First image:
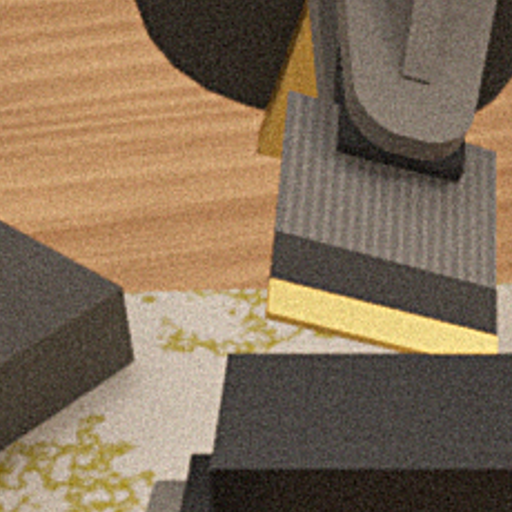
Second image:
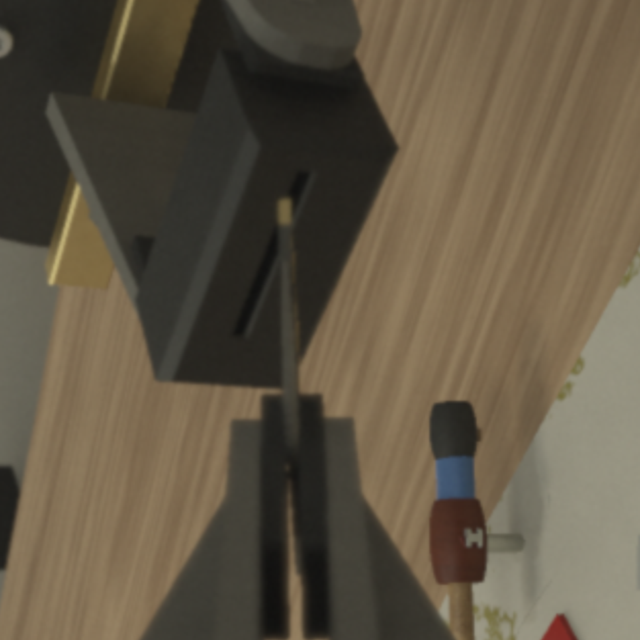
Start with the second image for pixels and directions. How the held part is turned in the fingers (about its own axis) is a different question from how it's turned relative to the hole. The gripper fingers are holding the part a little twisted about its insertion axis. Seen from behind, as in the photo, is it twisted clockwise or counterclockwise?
Counterclockwise
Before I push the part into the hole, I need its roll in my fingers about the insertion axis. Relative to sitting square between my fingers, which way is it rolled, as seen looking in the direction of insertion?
Counterclockwise
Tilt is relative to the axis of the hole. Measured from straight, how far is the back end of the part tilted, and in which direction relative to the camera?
7°, toward the camera
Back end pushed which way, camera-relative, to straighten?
Away from the camera.
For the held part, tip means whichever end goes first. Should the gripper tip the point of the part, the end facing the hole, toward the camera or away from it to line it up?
Toward the camera
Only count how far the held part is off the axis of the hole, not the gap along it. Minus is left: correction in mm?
-0.8 mm
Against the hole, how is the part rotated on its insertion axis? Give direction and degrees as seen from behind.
Anticlockwise 22°
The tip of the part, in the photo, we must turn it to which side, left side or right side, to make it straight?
left
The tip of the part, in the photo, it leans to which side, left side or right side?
right
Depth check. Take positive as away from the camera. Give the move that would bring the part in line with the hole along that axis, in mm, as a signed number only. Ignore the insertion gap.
+2.4
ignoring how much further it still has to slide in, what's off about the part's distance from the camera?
it's too close
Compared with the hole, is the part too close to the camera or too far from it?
Too close
